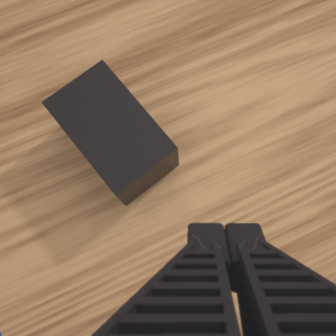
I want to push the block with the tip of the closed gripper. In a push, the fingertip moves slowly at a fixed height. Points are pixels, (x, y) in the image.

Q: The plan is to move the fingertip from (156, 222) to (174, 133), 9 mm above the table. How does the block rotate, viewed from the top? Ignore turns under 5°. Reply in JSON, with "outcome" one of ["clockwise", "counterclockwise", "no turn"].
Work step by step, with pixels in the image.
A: In the image, it goes mostly up.
The center of mass is at (114, 135). Projected to the push's height, it's at (117, 140).
The push's line passes right of the center of mass.
Pushing up, right of the center of mass, turns it counterclockwise.
Answer: {"outcome": "counterclockwise"}
